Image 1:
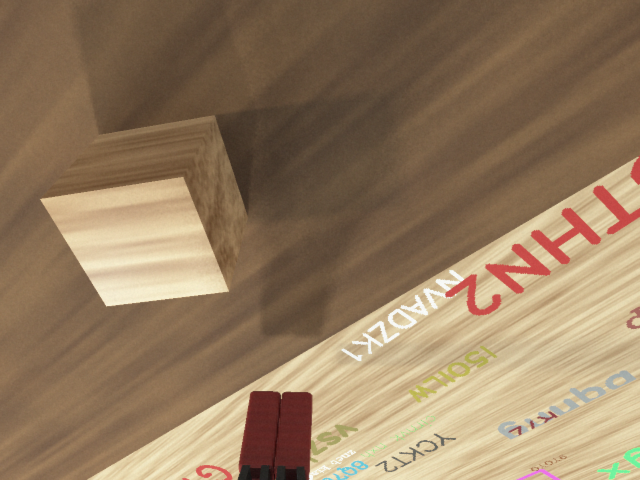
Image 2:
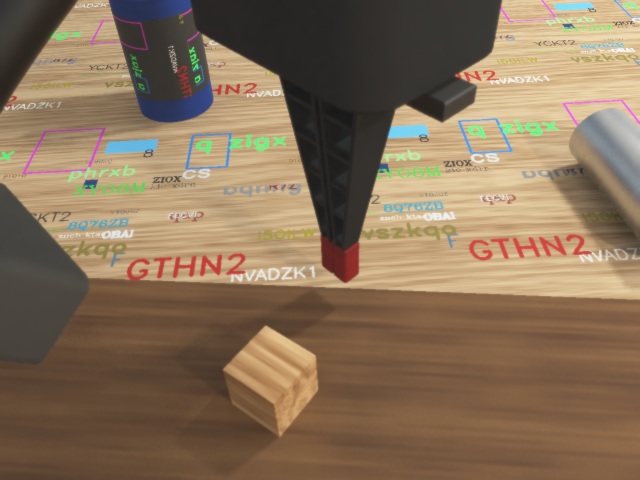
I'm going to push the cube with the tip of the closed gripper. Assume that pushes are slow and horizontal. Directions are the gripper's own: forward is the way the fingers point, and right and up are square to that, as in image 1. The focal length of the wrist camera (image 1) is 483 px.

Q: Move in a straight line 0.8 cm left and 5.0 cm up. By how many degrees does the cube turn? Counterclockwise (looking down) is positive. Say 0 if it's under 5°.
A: 21

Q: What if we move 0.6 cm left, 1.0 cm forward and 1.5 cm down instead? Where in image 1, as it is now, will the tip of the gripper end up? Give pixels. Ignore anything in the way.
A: [264, 401]
